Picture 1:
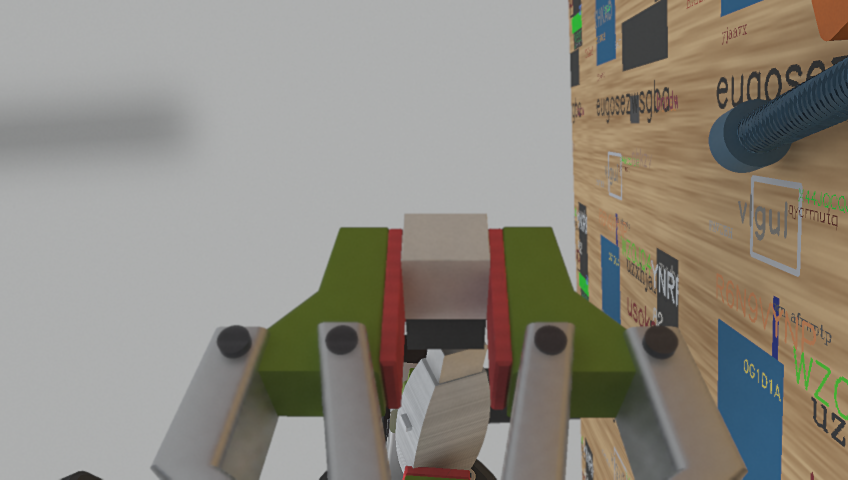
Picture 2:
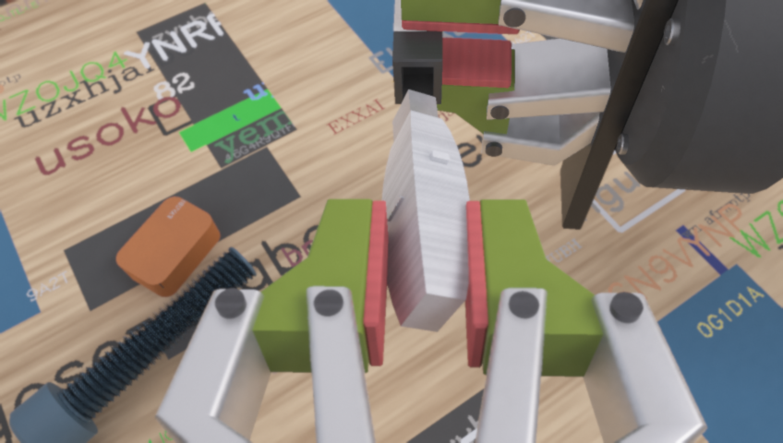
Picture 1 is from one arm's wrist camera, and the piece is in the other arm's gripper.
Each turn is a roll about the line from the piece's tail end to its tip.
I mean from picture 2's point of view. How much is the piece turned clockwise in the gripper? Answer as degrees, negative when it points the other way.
23.5
